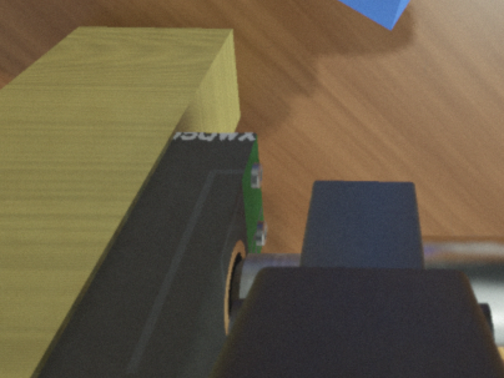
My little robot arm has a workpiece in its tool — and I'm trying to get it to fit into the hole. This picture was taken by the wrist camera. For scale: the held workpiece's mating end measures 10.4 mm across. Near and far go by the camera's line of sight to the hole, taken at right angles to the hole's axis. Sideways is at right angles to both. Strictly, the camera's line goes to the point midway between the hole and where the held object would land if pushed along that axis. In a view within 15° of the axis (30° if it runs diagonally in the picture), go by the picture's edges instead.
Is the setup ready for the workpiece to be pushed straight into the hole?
Yes. It's lined up and straight, so slide it straight in.

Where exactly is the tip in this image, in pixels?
(236, 287)

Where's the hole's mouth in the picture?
(235, 287)

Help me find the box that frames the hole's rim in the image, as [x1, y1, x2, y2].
[227, 252, 243, 325]

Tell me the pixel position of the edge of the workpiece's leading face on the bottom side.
(234, 313)

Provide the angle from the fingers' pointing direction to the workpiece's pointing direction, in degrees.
90°

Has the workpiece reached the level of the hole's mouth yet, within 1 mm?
Yes

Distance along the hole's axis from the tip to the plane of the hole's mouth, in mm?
0 mm

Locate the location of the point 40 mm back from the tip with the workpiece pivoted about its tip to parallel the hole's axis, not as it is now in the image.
(486, 290)

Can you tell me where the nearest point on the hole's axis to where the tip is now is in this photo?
(236, 287)

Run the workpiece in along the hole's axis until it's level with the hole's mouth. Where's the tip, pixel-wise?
(235, 287)
